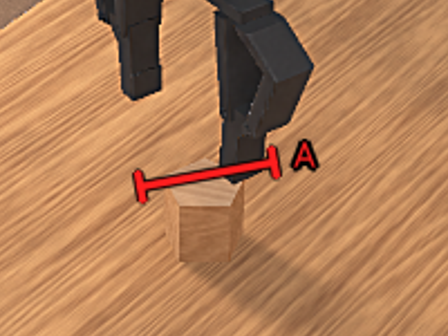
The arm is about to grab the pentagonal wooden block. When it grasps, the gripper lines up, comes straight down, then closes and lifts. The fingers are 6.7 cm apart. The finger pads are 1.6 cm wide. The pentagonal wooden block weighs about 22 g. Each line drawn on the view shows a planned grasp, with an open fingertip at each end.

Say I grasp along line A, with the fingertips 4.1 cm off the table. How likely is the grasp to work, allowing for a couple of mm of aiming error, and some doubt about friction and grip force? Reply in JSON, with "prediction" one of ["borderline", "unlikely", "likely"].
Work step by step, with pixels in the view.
Open fingertips: [140, 186] and [273, 162]
Way in: clear.
Between the pads: nothing. They close 0.5 cm short of it.
Answer: {"prediction": "unlikely"}
